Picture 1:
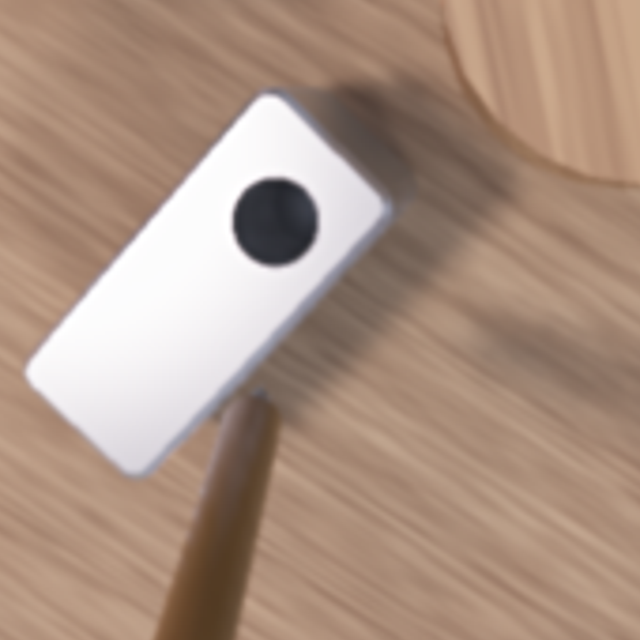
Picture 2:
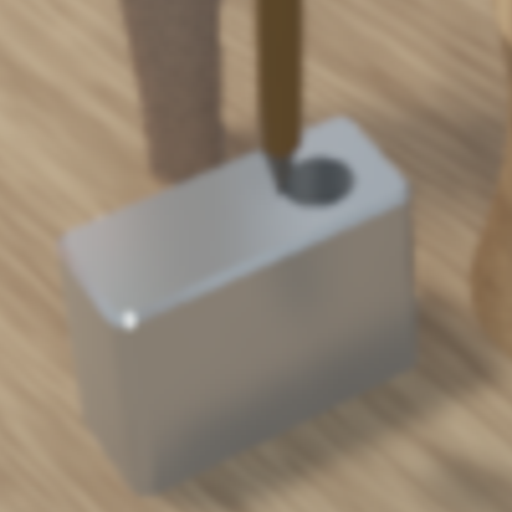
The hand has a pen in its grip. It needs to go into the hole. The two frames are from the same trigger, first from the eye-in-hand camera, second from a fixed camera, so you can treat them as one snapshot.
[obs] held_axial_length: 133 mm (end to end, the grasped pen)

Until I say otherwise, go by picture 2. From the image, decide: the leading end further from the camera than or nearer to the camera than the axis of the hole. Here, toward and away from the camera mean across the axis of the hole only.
nearer
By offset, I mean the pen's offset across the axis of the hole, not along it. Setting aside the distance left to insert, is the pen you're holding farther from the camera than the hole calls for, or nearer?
Nearer
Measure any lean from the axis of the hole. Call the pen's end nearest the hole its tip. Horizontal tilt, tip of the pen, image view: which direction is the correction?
Right
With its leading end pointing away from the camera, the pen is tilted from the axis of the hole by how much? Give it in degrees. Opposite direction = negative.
+8.6
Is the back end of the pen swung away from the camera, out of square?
No
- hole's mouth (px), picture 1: [274, 222]
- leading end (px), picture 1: [262, 388]
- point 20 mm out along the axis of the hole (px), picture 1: [248, 234]
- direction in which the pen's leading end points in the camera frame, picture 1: [0.12, -0.40, 0.91]
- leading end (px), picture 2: [280, 195]
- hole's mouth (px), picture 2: [317, 182]
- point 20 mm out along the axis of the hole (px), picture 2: [312, 97]
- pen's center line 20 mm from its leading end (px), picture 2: [279, 119]
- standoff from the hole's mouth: 17 mm
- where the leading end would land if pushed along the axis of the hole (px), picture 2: [285, 265]
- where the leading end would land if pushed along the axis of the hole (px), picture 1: [282, 368]
